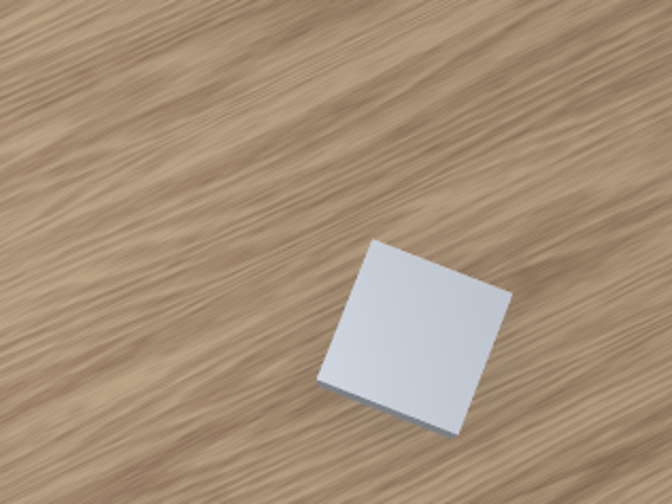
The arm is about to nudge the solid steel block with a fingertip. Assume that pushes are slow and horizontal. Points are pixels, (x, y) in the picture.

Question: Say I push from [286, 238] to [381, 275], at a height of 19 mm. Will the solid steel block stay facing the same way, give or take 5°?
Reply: No.
